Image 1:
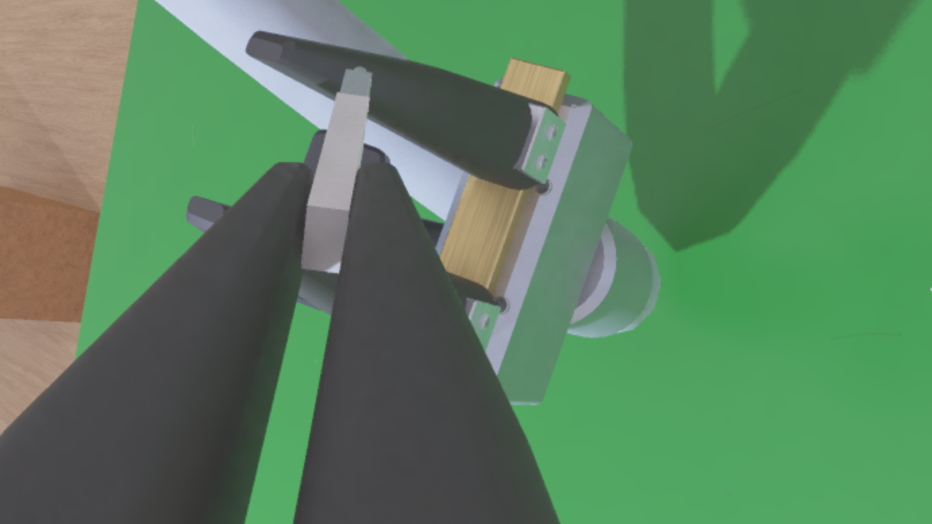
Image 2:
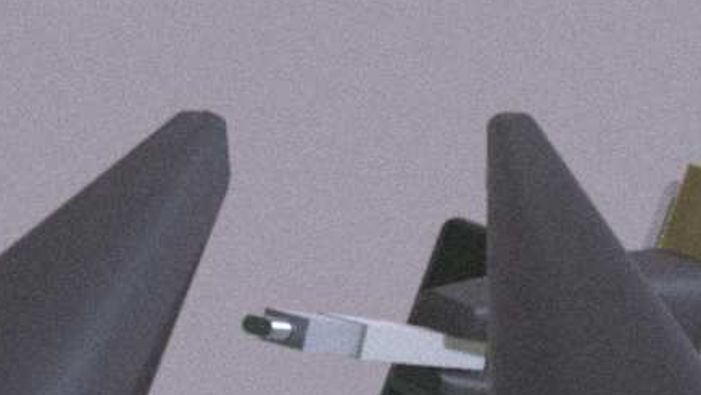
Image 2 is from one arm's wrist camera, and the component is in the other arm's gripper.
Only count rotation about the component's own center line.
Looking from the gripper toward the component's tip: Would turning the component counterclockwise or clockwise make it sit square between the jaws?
Counterclockwise

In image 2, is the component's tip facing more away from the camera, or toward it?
Toward
